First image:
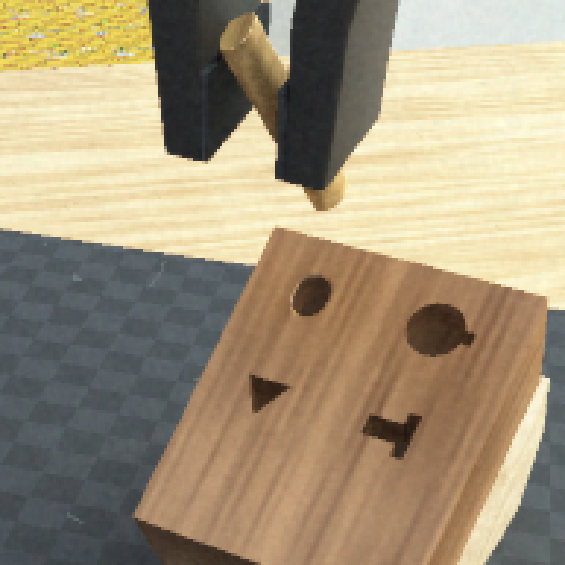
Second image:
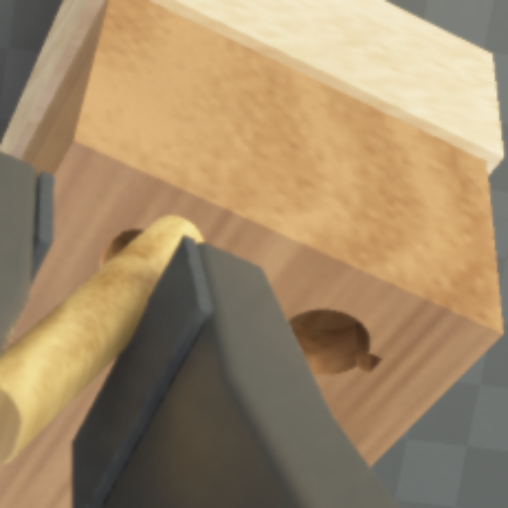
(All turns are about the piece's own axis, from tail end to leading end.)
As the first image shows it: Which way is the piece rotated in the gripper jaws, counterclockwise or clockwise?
Counterclockwise
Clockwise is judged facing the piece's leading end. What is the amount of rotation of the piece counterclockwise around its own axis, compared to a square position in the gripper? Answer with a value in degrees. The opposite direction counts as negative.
-10
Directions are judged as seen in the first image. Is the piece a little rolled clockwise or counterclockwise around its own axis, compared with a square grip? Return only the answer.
Counterclockwise
